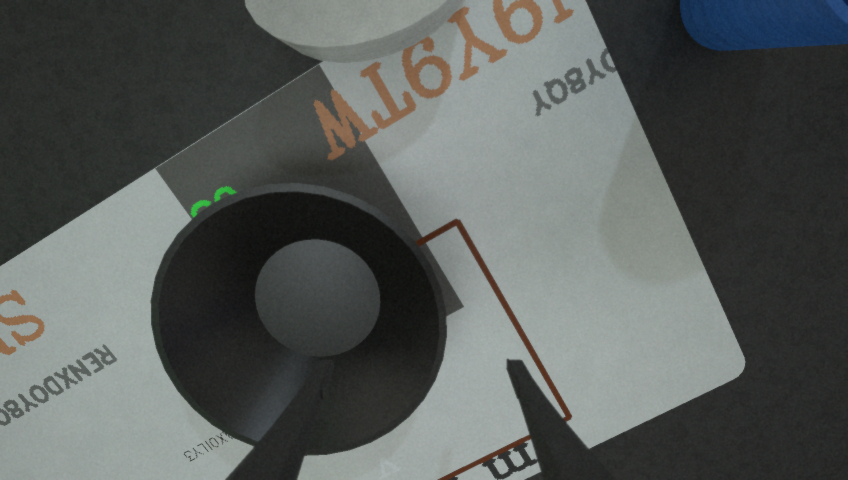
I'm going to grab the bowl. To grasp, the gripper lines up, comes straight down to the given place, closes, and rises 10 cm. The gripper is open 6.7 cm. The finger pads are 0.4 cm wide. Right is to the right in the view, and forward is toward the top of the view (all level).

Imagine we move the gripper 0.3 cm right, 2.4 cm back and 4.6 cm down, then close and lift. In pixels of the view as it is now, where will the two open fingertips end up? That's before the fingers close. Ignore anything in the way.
(359, 361) and (493, 360)

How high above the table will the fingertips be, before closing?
2.6 cm

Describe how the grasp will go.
It swings in the fingers, since they grip too far from its center of mass.
